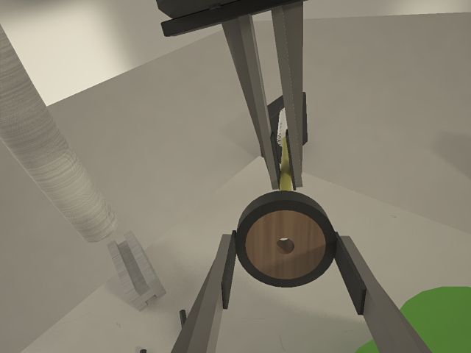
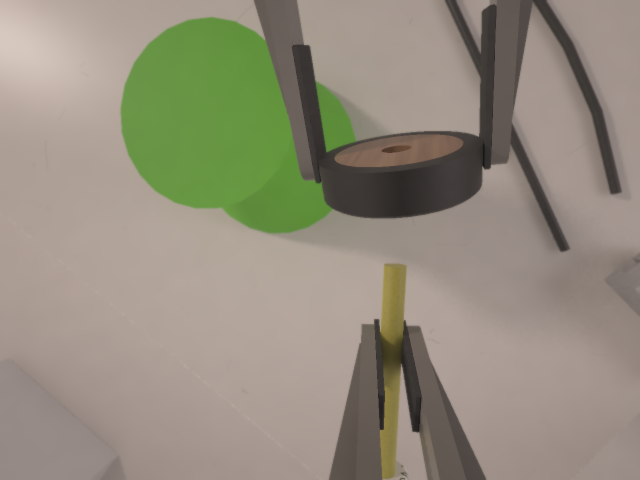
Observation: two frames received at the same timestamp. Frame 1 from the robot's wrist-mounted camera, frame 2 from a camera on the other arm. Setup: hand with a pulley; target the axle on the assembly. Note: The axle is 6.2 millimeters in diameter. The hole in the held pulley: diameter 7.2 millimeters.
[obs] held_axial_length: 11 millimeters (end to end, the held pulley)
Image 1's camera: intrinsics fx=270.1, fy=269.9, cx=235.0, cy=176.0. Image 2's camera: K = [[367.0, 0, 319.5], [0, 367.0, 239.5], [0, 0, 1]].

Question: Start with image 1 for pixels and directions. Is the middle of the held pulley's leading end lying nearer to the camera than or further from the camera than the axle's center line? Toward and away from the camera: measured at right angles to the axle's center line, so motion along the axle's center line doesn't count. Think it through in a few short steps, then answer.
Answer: Image 1: leading end at (283, 232), axle at (284, 204)
Image 2: leading end at (399, 189), axle at (395, 265)
Let g be the gap along the axis, d the offset away from image 1's camera, and s the offset to the right in image 1
s ≈ -0.3 mm
In image 1 it looks 11.8 mm out along the axis: 0.7 g + 0.71 d = 11.8
In image 2 it looks 19.5 mm out along the axis: 0.98 g + 0.18 d + 0.01 s = 19.5
Solving: g = 20.6 mm, d = -3.7 mm
Answer: Nearer
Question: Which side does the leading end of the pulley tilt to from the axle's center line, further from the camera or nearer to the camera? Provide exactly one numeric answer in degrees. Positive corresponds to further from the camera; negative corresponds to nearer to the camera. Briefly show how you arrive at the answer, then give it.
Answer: Leading end at (283, 232)
10 mm back along its center line: (284, 245)
If it were straight, that would be at (282, 252)
The difference has a component of 5.5 px nearer to the camera
At about 1.56 px/mm, that's 5.5 / 1.56 = 3.5 mm
Its back end leans asin(3.5 / 10) = 20° that way, so its leading end points further from the camera
Answer: 20
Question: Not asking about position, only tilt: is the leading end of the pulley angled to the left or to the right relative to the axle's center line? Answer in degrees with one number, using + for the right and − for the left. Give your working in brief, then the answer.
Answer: Leading end at (283, 232)
10 mm back along its center line: (284, 245)
If it were straight, that would be at (282, 252)
The difference has a component of 2.4 px to the right
At about 2.58 px/mm, that's 2.4 / 2.58 = 0.9 mm
Its back end leans asin(0.9 / 10) = 5° that way, so its leading end points to the left
Answer: -5
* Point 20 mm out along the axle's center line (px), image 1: (283, 237)
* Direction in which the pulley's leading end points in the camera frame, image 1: [0.10, -0.31, 0.95]
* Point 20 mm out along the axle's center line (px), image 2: (399, 191)
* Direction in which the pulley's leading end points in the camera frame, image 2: [0.16, 0.89, 0.42]
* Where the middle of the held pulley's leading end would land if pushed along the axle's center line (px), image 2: (395, 267)
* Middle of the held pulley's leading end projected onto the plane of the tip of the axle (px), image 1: (284, 199)
